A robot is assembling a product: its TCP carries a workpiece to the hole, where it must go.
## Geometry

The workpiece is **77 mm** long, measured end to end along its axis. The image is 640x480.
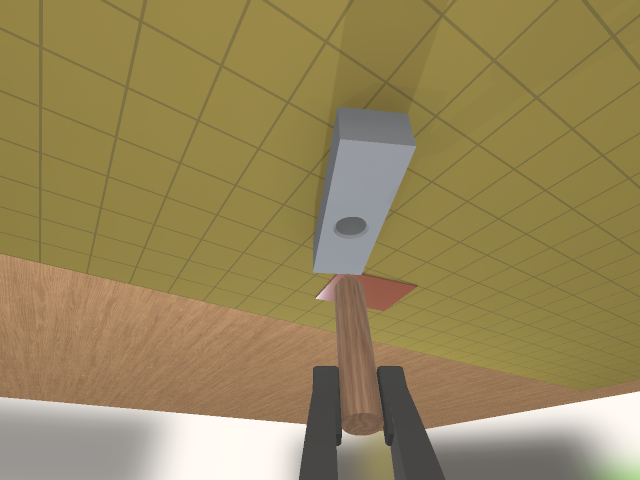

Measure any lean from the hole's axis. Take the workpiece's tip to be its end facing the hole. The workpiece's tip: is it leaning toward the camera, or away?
away
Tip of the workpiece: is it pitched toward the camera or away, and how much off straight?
Away, 20°
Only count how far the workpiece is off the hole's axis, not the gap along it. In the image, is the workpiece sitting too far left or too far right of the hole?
Left
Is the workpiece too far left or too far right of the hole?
left
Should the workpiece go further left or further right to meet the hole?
right
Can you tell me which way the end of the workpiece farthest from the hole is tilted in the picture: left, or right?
Right
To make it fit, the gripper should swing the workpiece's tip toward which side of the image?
Right
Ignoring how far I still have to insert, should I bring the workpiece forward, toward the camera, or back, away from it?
I should bring it back.
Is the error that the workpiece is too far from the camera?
No
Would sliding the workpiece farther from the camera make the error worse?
No
